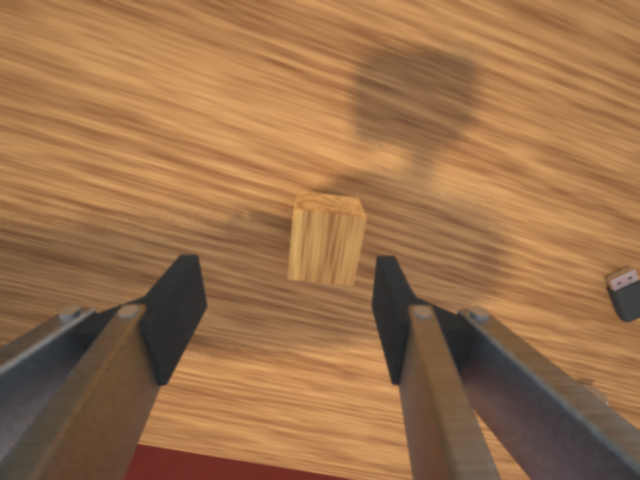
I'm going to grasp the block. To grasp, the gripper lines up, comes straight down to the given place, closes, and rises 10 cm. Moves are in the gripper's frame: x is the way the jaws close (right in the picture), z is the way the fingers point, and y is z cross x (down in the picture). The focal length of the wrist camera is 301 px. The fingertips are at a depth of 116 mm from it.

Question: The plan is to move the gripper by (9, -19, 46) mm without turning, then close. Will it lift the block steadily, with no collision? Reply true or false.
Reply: true

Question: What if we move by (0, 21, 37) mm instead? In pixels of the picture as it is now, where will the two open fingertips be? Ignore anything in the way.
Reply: (233, 276) and (357, 276)

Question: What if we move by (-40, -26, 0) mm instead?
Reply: (74, 218) and (264, 219)

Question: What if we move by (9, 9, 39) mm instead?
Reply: (250, 254) and (376, 255)

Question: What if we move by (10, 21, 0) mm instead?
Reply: (235, 324) and (392, 325)

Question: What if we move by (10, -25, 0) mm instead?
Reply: (220, 221) and (407, 222)

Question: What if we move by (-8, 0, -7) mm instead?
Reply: (173, 293) and (353, 293)
